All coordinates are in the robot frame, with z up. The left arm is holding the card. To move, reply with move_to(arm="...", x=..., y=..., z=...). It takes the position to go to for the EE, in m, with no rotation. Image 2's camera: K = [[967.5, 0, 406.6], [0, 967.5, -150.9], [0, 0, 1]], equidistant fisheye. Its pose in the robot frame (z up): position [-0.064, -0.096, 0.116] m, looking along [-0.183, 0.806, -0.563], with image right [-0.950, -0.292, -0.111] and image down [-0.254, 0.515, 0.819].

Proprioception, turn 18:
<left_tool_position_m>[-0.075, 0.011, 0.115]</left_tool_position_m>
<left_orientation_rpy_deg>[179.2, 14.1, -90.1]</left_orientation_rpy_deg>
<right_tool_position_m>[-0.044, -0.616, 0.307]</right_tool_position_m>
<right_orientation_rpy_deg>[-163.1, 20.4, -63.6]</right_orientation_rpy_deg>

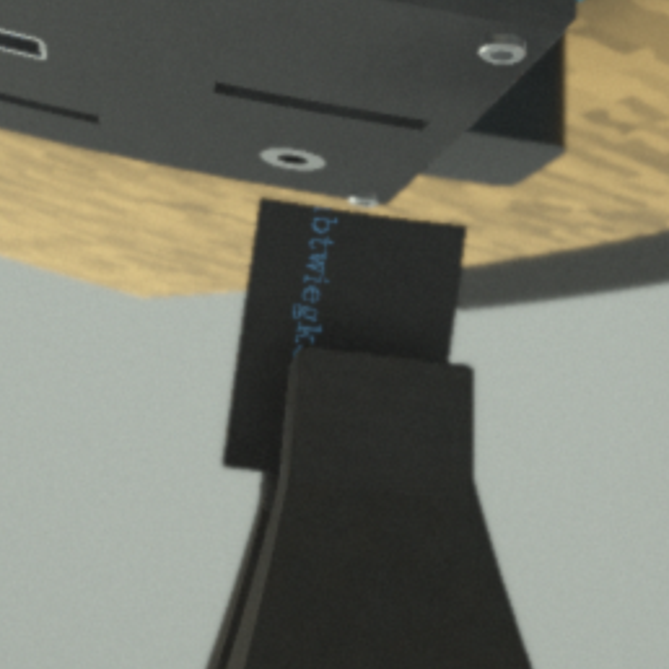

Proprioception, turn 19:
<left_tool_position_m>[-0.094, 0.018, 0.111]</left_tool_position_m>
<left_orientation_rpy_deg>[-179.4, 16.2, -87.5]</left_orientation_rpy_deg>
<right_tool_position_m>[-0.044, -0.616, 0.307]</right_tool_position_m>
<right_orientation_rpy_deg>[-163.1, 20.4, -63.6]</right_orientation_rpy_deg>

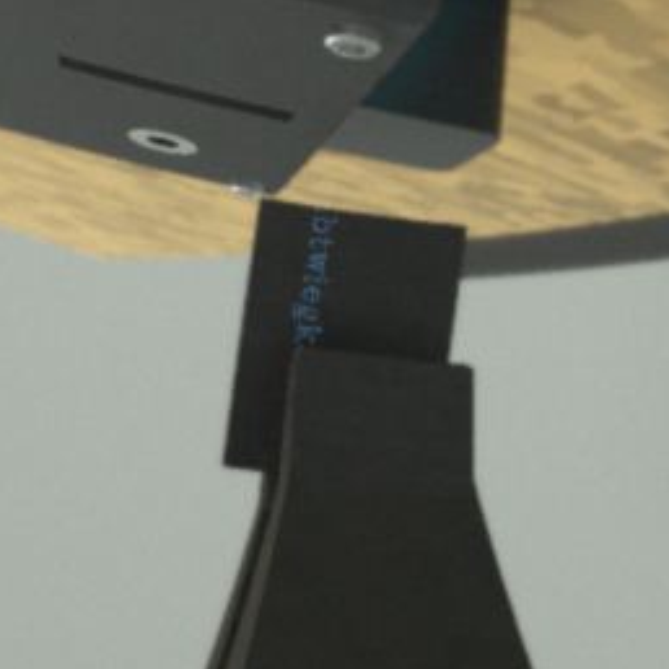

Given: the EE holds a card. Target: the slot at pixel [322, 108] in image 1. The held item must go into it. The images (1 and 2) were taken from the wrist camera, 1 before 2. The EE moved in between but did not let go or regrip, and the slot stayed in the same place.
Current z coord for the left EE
0.111
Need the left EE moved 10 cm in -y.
move_to(arm="left", x=-0.094, y=-0.082, z=0.111)
